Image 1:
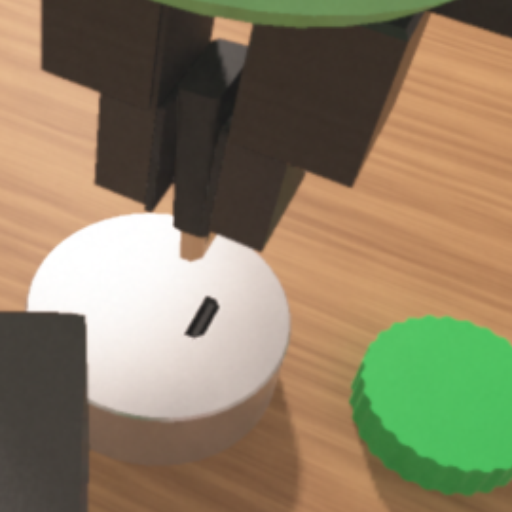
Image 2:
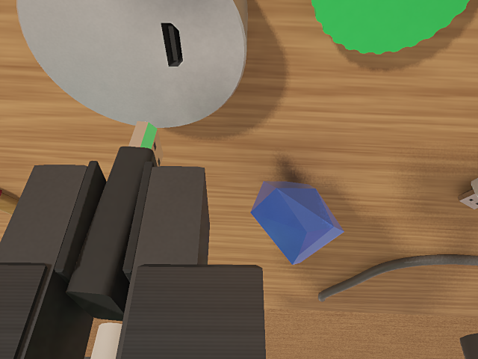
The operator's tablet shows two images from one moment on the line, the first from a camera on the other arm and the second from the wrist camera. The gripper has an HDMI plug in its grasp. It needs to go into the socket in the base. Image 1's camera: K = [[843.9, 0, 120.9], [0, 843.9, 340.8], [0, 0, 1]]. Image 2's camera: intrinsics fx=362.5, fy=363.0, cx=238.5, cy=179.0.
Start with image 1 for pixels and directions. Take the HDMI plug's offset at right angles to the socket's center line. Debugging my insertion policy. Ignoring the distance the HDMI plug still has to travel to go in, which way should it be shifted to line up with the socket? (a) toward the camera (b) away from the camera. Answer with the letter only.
b
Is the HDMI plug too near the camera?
Yes
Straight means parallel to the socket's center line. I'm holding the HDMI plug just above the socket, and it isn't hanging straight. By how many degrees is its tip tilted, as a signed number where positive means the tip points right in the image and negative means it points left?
3°
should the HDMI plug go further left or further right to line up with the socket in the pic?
further right
